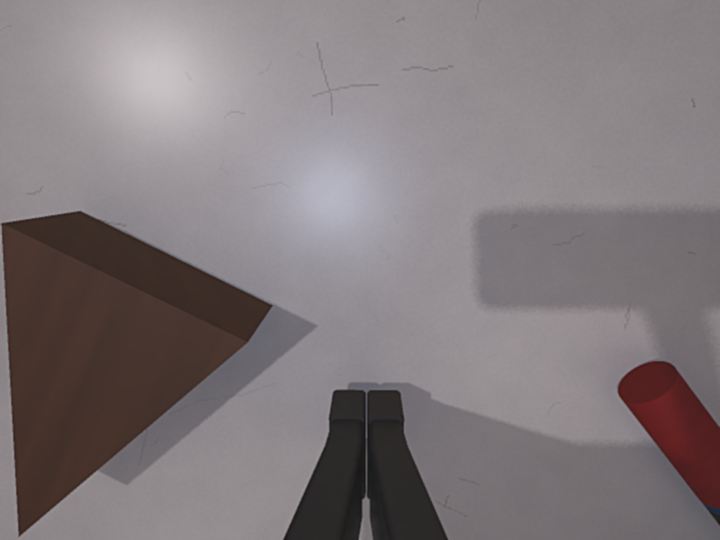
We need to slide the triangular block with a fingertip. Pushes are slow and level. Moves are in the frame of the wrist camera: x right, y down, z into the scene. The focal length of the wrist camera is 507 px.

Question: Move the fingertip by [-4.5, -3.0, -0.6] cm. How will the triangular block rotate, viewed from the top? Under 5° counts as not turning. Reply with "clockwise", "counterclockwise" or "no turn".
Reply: counterclockwise
